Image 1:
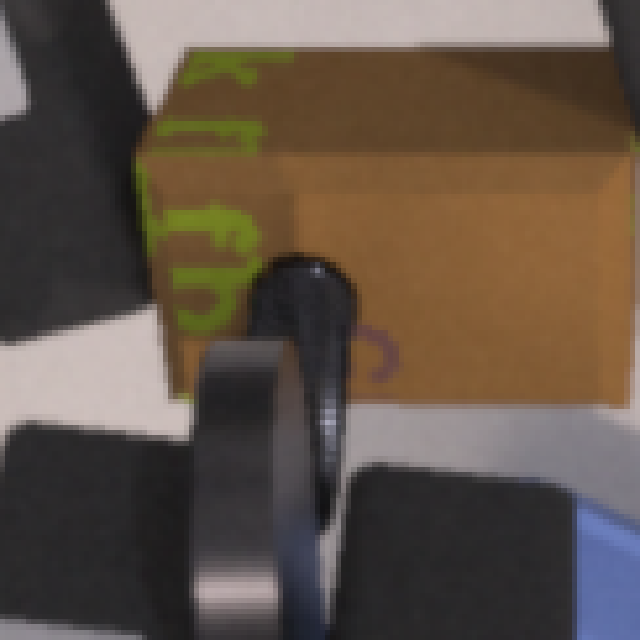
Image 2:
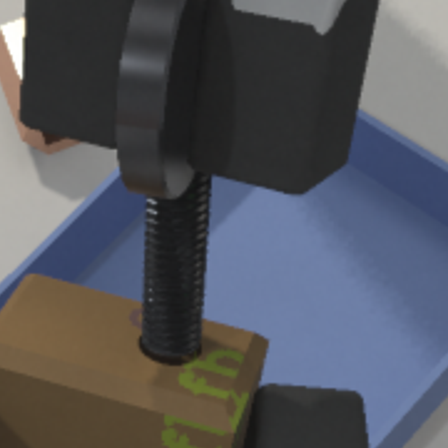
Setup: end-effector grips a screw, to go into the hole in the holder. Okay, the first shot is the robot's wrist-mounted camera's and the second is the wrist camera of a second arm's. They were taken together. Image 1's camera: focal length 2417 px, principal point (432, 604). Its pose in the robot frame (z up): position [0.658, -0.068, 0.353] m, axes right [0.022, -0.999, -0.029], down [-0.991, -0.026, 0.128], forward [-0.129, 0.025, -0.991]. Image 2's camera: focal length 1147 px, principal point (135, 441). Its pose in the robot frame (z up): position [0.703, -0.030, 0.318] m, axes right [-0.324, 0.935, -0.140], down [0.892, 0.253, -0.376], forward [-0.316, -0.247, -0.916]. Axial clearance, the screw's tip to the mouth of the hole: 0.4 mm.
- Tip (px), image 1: (302, 310)
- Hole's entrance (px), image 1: (303, 303)
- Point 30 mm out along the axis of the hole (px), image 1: (203, 626)
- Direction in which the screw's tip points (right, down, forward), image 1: [0.02, -0.60, 0.80]
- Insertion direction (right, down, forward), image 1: [0.11, -0.59, 0.80]
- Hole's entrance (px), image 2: (169, 345)
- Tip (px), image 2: (171, 341)
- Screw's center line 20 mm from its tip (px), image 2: (180, 151)
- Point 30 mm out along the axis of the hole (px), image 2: (215, 50)
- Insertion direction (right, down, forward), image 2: [-0.10, 0.74, 0.66]
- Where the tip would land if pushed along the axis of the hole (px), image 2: (170, 344)
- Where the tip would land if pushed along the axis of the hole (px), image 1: (303, 306)

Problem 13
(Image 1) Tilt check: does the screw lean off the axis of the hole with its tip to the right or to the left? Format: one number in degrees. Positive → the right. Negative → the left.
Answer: -5

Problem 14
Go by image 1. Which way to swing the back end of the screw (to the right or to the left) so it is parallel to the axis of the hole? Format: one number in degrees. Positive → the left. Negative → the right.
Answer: 5

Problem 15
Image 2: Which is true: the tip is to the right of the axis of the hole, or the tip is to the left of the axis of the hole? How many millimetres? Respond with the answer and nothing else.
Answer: 0.1 mm right

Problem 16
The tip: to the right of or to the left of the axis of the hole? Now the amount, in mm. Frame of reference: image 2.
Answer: 0.1 mm right
